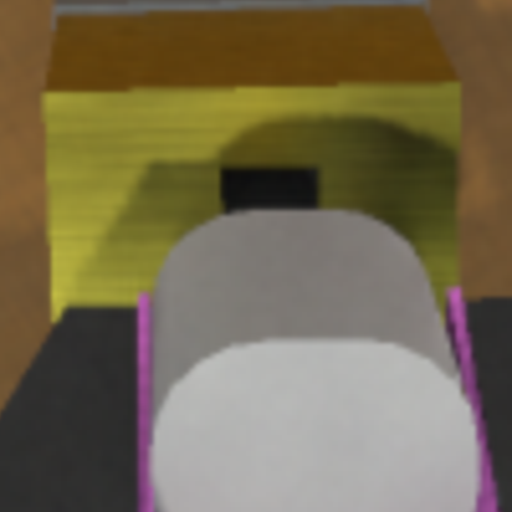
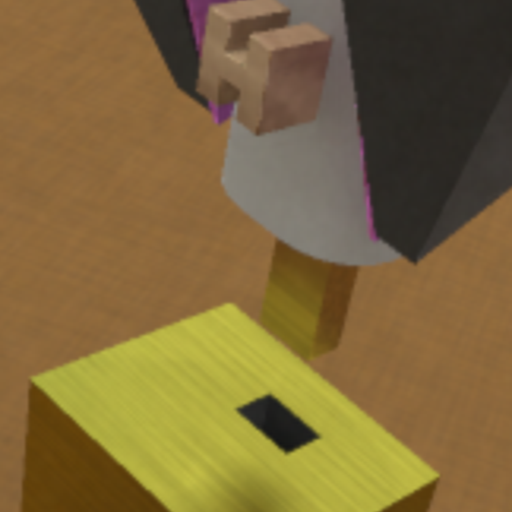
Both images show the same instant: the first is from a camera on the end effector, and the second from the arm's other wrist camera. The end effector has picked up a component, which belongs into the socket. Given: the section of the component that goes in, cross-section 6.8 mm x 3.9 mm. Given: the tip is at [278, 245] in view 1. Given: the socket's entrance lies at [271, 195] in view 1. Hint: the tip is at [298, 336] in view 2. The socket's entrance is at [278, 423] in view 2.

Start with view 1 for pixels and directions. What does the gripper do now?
It's lined up and straight, so slide it straight in.
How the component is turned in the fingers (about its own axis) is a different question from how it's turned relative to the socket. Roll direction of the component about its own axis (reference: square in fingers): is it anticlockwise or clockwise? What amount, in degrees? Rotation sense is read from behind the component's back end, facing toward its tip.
0°
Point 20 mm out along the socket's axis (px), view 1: [285, 290]
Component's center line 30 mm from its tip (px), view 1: [305, 420]
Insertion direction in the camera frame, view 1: [0.07, -0.29, 0.96]
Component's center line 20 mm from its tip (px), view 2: [340, 152]
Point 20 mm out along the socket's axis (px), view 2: [316, 259]
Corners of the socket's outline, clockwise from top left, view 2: [234, 409], [270, 392], [322, 436], [286, 454]
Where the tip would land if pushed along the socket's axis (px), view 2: [278, 423]
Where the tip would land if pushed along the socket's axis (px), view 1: [271, 195]
